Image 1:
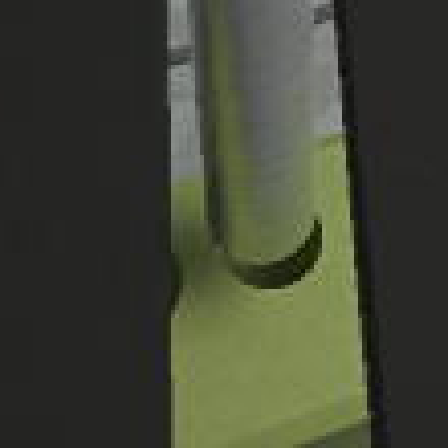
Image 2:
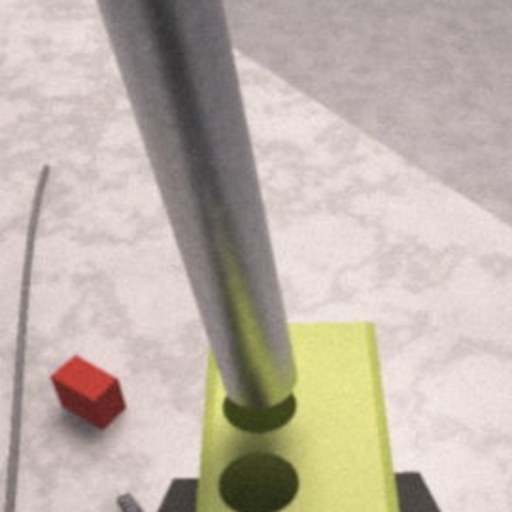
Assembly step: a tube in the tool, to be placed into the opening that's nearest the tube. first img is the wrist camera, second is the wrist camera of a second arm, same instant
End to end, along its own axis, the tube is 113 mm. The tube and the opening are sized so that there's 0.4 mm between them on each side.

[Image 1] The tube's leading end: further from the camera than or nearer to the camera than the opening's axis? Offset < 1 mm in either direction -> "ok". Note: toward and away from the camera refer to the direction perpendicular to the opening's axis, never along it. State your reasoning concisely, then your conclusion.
Image 1: tip at [260, 211], opening at [267, 233]
Image 2: tip at [260, 378], opening at [259, 405]
Let g be the gap along the axis, d the offset away from image 1's camera, and s the offset to the right in image 1
s ≈ -1.6 mm
In image 1 it looks 2.1 mm out along the axis: 0.42 g + 0.91 d + 0.01 s = 2.1
In image 2 it looks 4.7 mm out along the axis: 0.69 g + 0.47 d + 0.55 s = 4.7
Solving: g = 9.5 mm, d = -2.1 mm
So: nearer
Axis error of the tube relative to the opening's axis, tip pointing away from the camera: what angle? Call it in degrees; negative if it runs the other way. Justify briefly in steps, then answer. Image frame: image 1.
If it were straight, the tube would be seen about 26° from end-on
It's seen about 28° from end-on
Its tail end leans 28 - 26 = 2° further from the camera, so its tip points nearer to the camera
So: -2
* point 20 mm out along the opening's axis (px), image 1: [290, 158]
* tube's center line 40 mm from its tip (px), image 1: [251, 16]
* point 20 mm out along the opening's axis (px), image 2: [253, 321]
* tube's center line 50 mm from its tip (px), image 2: [193, 124]
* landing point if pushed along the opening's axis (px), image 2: [263, 415]
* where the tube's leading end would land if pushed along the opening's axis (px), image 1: [250, 244]
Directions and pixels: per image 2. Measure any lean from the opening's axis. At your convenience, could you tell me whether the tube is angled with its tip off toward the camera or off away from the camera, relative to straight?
Away
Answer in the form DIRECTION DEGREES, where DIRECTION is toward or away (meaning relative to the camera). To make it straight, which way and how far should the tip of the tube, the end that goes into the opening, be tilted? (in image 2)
toward 7
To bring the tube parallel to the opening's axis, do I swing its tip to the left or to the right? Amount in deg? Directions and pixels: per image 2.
left, 7°
